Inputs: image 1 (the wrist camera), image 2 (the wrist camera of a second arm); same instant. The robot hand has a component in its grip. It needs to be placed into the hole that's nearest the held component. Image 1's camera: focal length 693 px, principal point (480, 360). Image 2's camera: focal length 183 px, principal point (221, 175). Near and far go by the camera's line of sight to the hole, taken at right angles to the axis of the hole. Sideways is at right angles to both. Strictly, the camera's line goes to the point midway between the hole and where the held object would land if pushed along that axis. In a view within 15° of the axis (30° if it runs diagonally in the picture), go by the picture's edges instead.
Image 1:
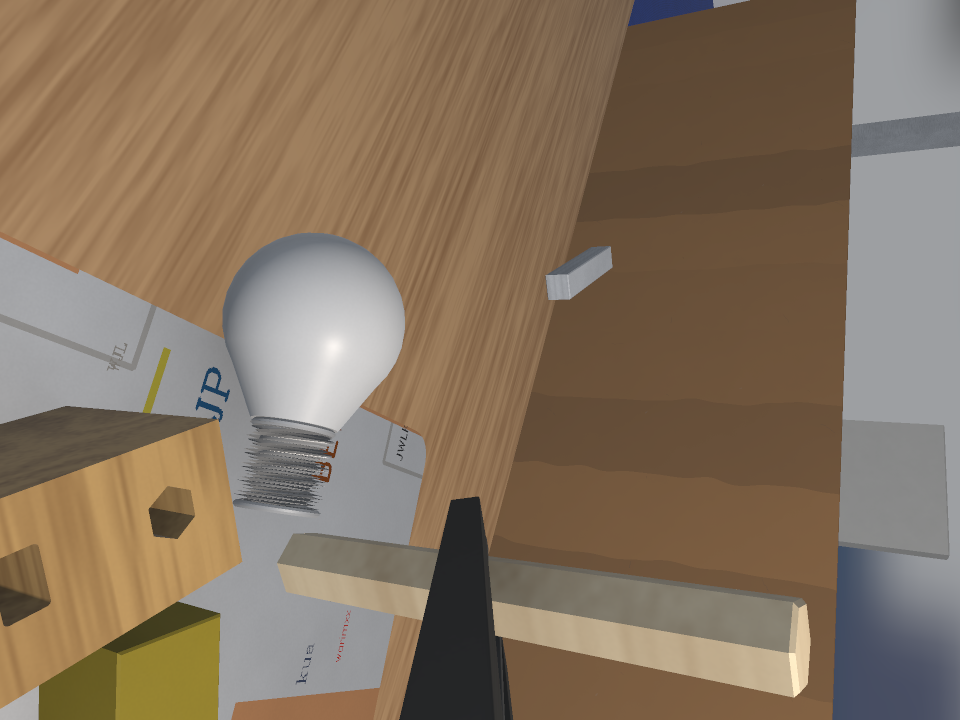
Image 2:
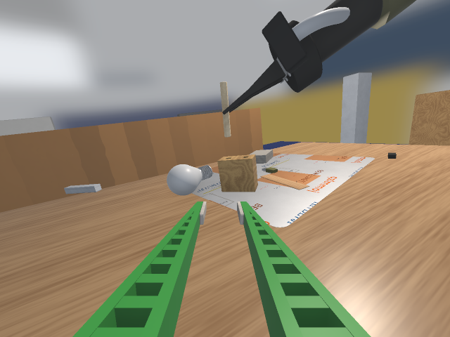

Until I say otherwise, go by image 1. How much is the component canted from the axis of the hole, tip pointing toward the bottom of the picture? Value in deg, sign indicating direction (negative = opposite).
1.7

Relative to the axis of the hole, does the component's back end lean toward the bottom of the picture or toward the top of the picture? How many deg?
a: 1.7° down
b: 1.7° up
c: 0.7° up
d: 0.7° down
b

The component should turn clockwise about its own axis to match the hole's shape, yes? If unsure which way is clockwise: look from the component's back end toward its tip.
Yes

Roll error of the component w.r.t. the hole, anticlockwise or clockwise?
Anticlockwise

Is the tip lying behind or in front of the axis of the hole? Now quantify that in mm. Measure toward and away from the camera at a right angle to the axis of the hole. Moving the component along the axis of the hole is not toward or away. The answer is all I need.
In front, 0.2 mm

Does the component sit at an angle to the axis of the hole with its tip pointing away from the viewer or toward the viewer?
Away

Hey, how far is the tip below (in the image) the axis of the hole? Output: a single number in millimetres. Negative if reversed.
4.1
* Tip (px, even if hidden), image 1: (299, 561)
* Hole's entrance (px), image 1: (172, 512)
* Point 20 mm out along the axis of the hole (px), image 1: (243, 526)
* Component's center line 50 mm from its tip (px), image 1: (554, 604)
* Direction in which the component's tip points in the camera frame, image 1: [-0.83, 0.04, 0.55]
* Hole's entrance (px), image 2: (228, 158)
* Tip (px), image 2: (227, 136)
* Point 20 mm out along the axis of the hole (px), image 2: (226, 146)
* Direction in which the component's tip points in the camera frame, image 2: [0.09, 0.93, 0.37]
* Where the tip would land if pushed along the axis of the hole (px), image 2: (230, 157)
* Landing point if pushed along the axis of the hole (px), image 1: (165, 533)

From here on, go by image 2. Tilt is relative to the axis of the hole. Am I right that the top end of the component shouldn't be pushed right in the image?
Yes

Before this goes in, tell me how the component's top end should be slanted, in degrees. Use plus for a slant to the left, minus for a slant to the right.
+2.4°
